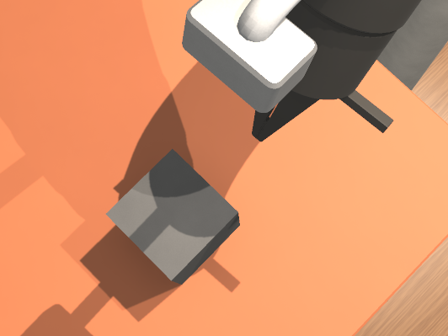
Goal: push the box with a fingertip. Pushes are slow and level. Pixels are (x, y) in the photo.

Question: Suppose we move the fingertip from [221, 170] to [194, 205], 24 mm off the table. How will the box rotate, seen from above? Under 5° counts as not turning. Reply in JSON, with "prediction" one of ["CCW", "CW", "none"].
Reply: {"prediction": "none"}
